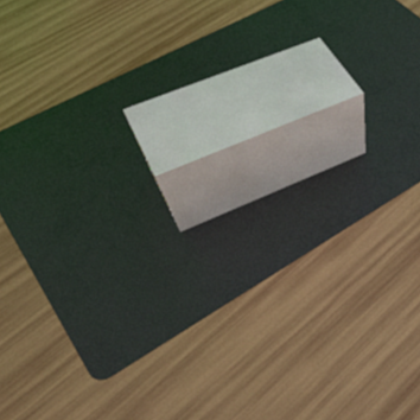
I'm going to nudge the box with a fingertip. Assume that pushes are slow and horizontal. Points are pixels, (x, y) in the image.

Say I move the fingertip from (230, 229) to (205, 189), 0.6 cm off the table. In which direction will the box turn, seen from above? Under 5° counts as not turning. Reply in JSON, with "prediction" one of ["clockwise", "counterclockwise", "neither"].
{"prediction": "clockwise"}
